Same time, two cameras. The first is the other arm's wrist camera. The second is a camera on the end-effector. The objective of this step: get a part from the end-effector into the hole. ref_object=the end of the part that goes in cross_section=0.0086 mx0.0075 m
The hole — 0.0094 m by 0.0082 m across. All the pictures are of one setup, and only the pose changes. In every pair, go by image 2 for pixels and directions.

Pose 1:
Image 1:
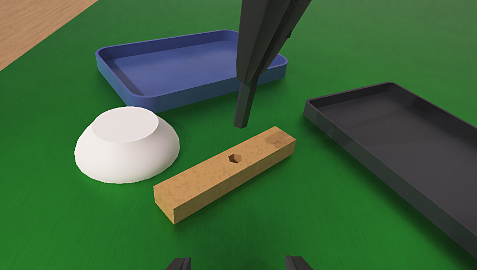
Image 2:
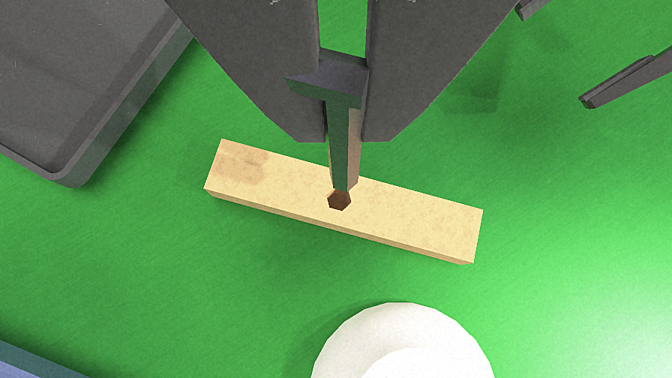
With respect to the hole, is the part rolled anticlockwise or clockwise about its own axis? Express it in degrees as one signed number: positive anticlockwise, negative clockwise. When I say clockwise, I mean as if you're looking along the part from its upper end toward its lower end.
-1.9

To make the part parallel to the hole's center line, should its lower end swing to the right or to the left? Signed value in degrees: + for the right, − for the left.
-3.6

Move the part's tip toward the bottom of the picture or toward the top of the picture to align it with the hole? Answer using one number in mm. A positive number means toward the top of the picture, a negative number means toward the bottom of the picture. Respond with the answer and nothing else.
-0.2

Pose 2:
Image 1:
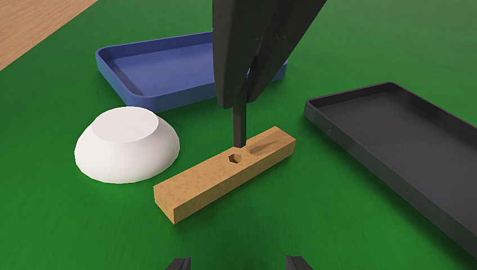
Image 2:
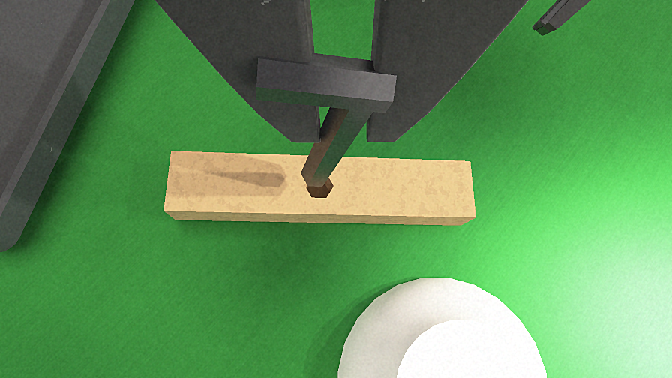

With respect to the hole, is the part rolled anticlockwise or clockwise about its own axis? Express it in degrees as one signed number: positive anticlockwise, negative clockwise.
0.0

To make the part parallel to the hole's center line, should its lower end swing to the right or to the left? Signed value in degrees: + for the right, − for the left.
7.0

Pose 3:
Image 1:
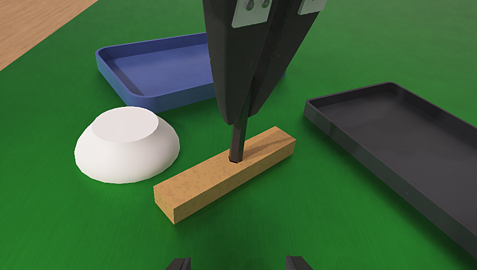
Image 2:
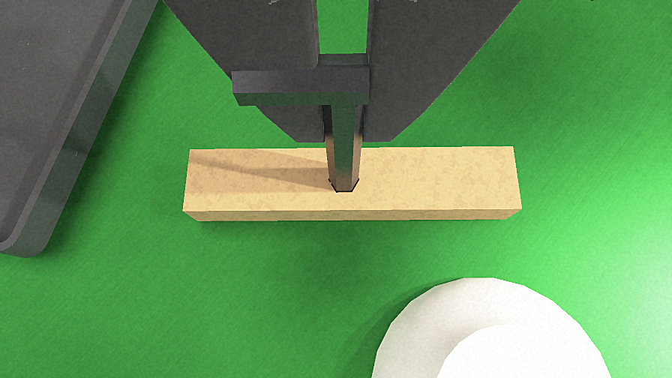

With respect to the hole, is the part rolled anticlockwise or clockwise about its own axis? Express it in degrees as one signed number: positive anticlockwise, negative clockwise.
0.0

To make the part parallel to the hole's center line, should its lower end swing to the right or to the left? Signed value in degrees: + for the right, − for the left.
0.0

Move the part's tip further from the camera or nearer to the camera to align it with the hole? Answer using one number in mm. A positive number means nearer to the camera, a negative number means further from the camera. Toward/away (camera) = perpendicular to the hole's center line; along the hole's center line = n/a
0.0
